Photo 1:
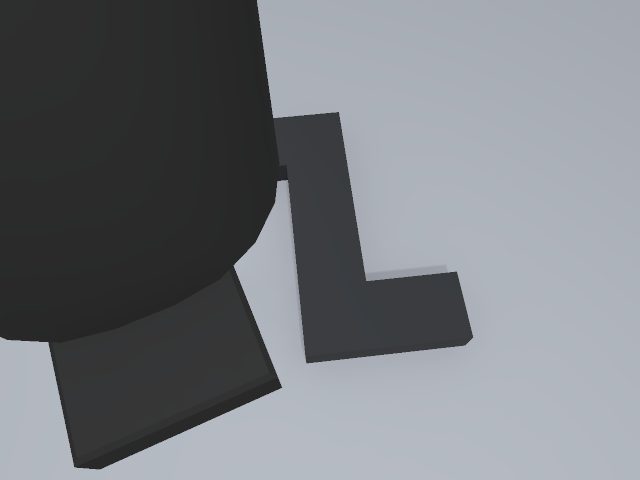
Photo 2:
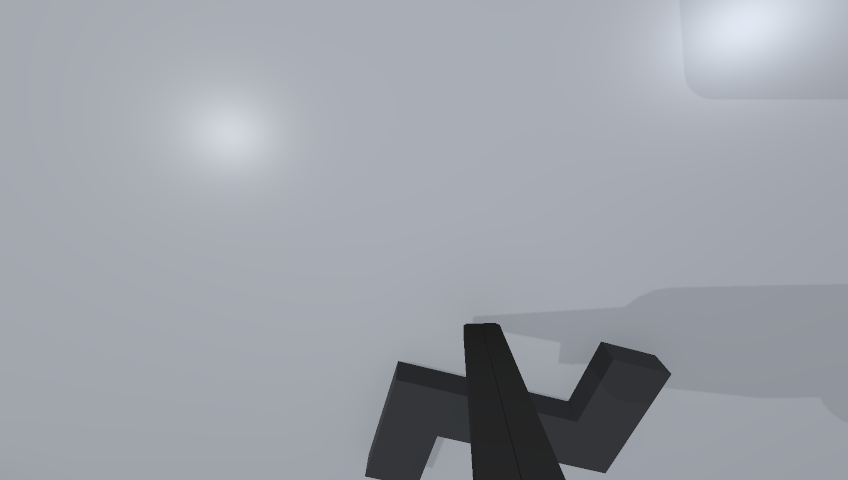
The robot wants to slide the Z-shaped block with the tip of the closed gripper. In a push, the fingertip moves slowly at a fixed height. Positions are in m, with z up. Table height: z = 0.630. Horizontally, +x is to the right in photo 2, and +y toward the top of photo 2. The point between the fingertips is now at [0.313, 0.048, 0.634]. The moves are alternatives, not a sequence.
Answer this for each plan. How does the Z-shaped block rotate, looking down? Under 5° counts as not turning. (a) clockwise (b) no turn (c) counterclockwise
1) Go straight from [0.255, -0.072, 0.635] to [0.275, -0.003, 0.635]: a
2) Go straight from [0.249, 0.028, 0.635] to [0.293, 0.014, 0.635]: b
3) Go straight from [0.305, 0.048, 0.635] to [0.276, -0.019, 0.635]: c
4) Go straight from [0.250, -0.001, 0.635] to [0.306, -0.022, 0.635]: c
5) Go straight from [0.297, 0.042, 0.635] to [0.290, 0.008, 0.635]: c
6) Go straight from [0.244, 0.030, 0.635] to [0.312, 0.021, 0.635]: a
